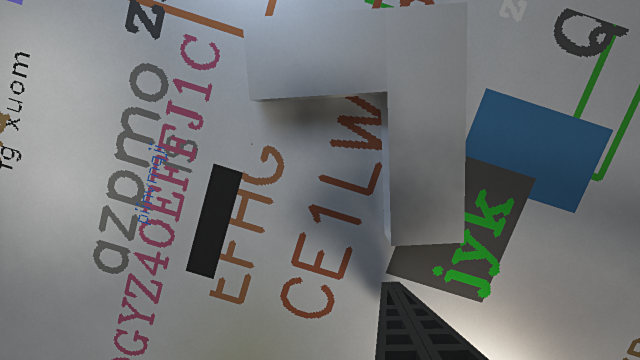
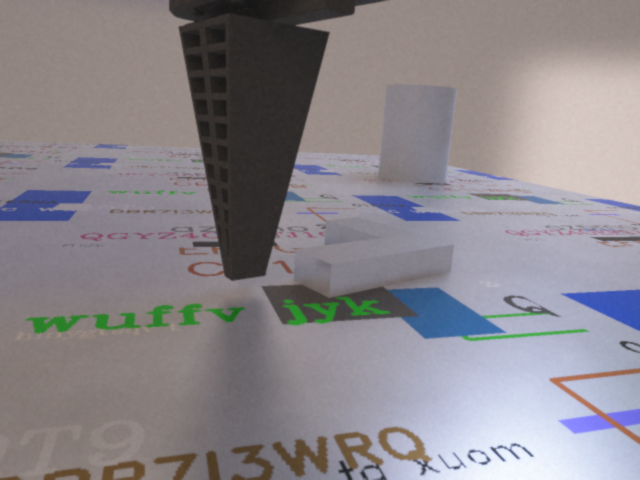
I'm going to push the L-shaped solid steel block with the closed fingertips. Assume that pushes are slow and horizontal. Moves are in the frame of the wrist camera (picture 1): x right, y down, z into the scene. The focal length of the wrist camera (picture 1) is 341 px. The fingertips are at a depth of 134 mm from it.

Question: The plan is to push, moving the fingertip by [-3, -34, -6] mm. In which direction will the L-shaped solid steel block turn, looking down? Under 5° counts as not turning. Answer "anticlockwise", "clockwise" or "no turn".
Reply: no turn
